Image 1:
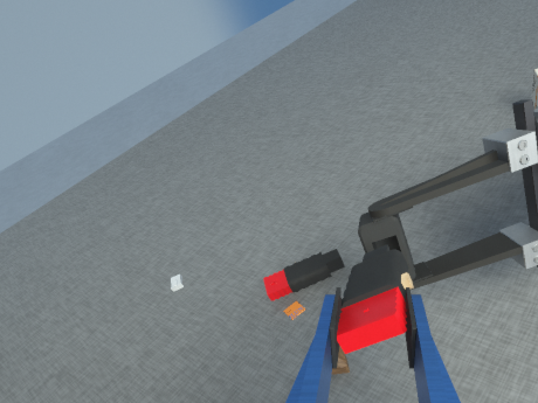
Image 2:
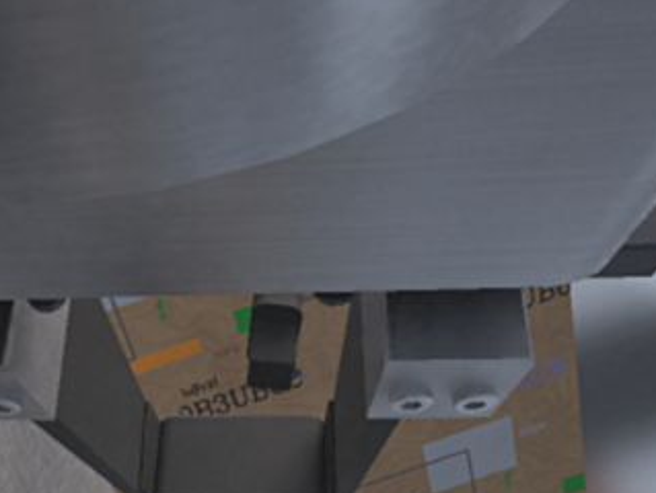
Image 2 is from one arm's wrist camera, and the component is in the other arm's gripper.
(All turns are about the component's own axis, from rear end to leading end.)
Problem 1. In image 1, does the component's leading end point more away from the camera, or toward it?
away

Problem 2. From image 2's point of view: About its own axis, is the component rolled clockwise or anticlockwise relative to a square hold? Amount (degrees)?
clockwise, 25°

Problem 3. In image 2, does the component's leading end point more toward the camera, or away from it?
toward

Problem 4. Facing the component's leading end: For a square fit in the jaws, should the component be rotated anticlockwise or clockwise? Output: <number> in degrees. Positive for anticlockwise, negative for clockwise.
25
